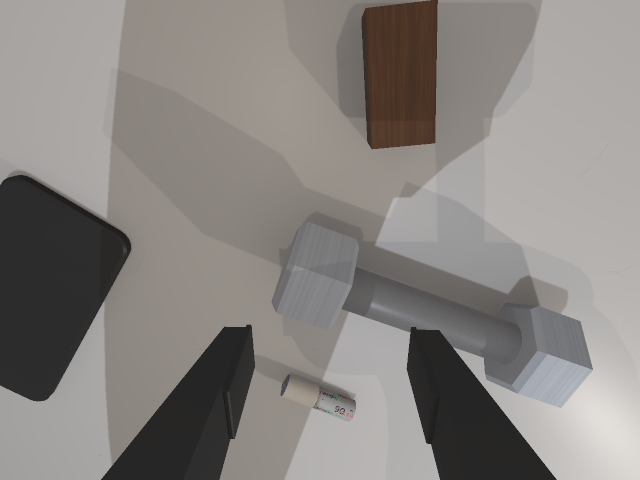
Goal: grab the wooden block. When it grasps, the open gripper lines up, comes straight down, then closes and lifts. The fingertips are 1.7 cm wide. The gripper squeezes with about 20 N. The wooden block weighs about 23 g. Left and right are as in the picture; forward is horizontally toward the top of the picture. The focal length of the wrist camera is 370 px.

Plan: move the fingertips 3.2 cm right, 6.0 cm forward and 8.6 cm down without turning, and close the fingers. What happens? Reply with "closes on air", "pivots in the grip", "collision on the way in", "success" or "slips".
success

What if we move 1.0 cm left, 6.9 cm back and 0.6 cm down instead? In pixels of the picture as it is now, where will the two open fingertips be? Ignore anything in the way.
[244, 472] and [366, 475]

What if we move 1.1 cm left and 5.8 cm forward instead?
[201, 169] and [388, 169]

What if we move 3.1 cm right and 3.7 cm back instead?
[343, 430] and [484, 433]

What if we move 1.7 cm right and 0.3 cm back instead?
[304, 353] and [459, 356]

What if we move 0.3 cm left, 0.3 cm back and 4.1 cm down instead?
[265, 292] and [382, 293]

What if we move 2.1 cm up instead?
[238, 393] and [422, 397]

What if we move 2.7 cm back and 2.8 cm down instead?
[270, 355] and [390, 357]

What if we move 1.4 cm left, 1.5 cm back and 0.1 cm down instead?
[217, 379] and [362, 381]
